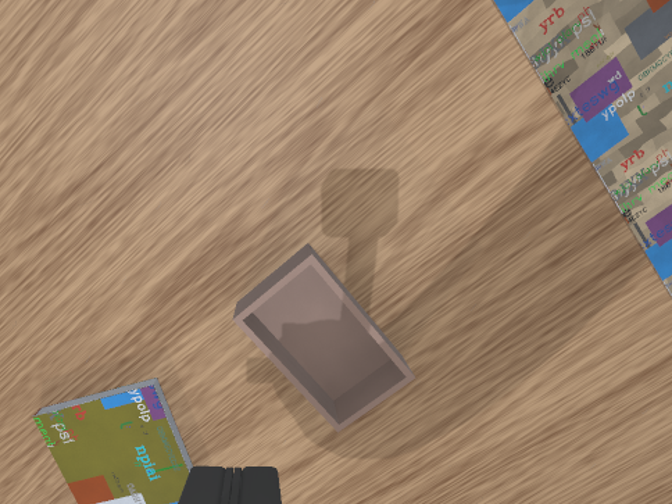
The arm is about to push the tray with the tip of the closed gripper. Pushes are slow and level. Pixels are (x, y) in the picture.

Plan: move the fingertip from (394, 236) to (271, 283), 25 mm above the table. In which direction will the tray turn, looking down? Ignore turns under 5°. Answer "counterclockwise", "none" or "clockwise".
counterclockwise
